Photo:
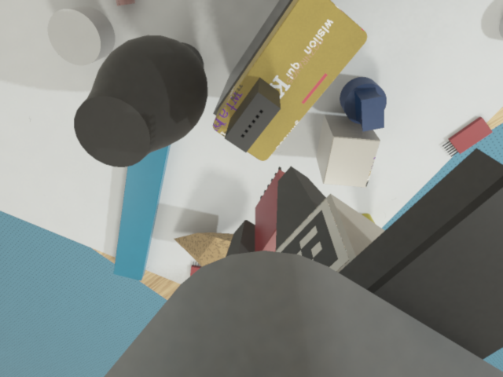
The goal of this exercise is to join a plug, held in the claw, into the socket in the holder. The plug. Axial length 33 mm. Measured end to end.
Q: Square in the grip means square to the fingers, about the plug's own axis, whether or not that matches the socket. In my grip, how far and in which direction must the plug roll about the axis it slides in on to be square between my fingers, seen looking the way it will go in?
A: 8° clockwise
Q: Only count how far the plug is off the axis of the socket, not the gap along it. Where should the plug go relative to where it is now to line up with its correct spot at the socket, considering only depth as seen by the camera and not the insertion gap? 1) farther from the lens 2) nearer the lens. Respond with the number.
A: 2
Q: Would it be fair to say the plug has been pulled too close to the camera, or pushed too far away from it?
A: pushed
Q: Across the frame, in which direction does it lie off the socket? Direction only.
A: right
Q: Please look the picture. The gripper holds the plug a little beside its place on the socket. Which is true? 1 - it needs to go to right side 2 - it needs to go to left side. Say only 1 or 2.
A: 2
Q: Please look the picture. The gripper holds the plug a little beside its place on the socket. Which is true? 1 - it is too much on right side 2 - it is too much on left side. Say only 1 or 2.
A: 1
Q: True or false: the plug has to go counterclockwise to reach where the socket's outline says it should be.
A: False.
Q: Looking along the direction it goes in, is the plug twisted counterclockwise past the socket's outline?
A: Yes.
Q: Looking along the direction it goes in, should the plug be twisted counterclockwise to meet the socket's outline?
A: No.
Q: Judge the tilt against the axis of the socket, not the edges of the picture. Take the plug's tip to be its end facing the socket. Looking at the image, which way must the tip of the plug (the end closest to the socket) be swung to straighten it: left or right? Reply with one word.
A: right
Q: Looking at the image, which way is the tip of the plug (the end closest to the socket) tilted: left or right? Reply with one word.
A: left
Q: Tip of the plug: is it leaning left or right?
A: Left.
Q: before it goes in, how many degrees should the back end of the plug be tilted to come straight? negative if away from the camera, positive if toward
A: -3°
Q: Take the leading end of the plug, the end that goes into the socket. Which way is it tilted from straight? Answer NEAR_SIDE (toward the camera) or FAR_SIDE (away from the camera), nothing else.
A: FAR_SIDE
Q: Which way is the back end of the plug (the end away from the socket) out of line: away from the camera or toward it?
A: Toward it
